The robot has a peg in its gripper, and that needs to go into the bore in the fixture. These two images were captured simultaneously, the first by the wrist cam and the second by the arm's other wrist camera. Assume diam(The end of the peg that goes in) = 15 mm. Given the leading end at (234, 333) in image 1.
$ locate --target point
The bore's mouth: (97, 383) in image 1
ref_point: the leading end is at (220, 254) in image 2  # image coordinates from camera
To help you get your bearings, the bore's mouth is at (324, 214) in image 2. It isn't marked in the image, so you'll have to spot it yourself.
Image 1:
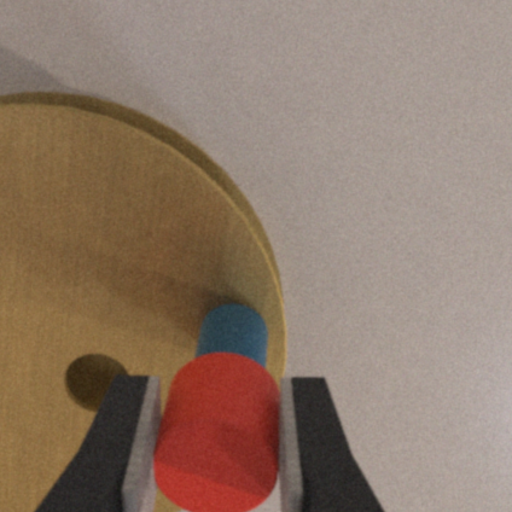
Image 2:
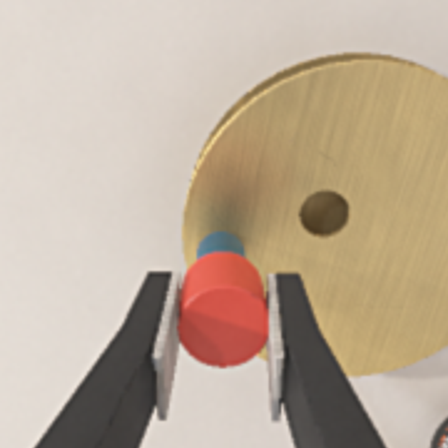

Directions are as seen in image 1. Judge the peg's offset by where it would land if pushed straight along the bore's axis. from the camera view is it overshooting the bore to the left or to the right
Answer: to the right

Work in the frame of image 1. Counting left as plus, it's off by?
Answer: -28 mm

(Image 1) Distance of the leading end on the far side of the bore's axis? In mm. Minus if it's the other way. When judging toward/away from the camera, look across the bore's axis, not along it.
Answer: -20

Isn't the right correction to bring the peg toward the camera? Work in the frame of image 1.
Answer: No

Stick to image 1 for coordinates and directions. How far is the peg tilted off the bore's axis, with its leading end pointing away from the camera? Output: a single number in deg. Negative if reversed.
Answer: -5

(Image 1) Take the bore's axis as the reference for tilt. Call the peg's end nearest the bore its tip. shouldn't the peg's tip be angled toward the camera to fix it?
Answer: no
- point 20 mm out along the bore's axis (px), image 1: (80, 430)
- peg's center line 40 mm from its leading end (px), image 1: (218, 446)
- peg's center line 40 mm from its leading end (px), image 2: (223, 314)
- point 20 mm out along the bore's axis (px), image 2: (334, 242)
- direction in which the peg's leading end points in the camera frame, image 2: [-0.06, -0.36, 0.93]
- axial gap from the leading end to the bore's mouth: 1 mm
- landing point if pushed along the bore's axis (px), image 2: (220, 253)
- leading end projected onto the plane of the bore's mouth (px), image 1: (234, 332)
